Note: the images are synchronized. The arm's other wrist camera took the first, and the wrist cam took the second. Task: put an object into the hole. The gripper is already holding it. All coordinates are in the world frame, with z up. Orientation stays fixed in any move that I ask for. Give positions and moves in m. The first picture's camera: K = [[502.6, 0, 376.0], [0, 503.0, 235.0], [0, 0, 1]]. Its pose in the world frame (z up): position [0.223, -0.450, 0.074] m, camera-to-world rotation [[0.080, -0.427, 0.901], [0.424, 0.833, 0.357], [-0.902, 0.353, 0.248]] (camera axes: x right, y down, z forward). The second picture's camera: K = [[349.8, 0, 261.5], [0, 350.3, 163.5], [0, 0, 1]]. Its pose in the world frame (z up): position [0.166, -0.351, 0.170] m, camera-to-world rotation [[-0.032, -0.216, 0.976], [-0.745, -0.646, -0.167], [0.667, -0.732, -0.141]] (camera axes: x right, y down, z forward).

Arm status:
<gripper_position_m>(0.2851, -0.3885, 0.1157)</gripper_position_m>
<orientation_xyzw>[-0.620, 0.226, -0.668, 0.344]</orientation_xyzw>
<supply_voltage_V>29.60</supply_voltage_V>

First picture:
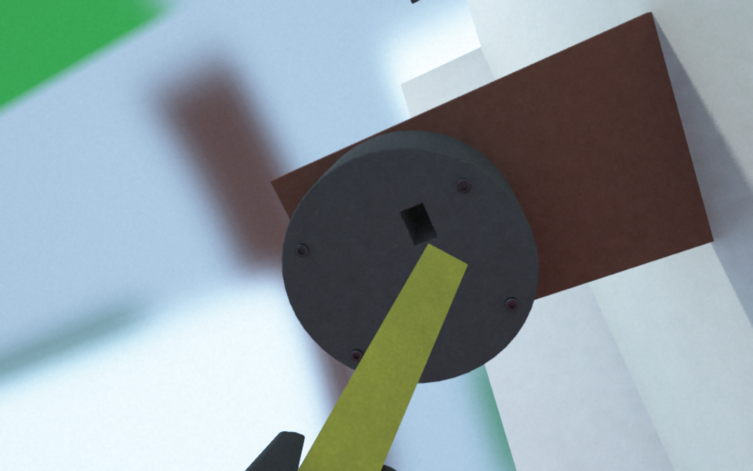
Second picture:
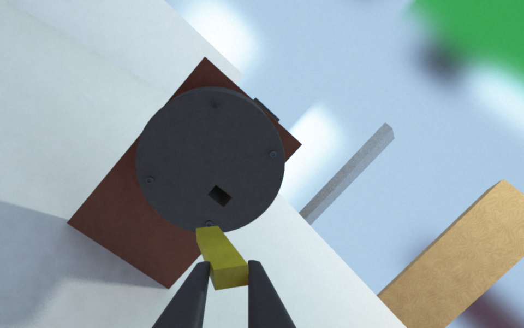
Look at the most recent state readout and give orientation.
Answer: [-0.620, 0.226, -0.668, 0.344]
